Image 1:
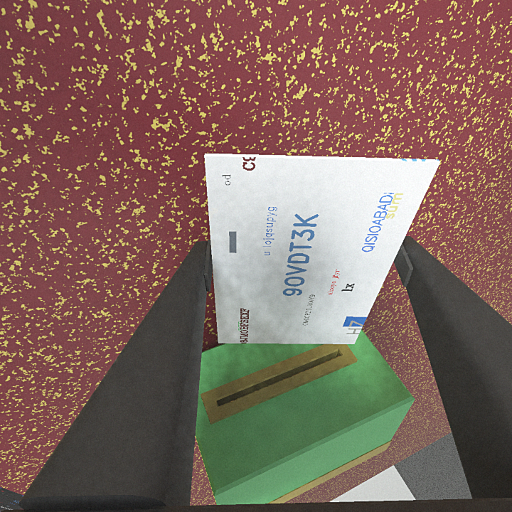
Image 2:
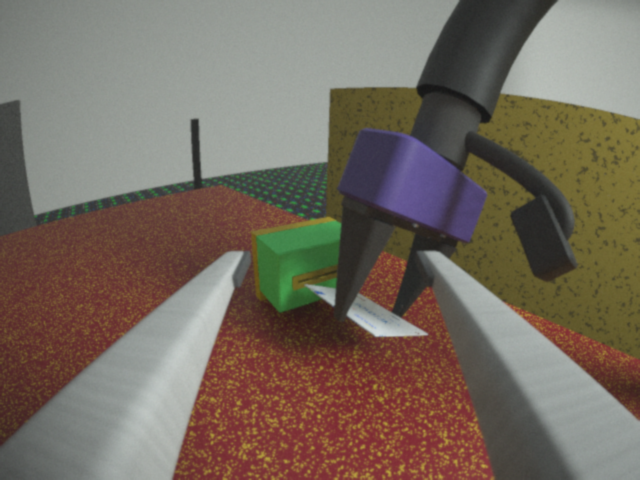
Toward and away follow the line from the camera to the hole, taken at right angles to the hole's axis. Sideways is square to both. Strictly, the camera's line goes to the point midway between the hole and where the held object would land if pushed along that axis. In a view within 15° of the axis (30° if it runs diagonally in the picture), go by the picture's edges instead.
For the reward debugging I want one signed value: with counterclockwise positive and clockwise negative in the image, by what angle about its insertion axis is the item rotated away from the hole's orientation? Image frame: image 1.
-23°

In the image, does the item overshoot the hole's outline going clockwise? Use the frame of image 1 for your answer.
Yes.

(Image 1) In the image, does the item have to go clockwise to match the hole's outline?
No.

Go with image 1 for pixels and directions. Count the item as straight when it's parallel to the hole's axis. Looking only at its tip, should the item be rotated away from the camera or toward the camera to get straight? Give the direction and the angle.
Toward the camera, 4°

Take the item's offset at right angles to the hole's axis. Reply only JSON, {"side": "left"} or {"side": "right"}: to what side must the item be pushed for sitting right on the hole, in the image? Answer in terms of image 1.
{"side": "left"}

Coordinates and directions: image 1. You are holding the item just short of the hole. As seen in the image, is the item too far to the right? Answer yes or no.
Yes

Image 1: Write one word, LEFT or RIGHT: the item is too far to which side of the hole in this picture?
RIGHT

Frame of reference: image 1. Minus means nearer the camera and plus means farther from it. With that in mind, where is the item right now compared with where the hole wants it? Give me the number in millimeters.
+6.9 mm

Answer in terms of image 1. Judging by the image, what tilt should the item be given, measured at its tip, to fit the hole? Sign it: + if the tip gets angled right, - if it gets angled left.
4°

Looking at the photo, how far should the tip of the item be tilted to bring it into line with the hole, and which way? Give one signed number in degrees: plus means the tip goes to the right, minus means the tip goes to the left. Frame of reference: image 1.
4°

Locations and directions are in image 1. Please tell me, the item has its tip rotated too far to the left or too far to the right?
Too far to the left.
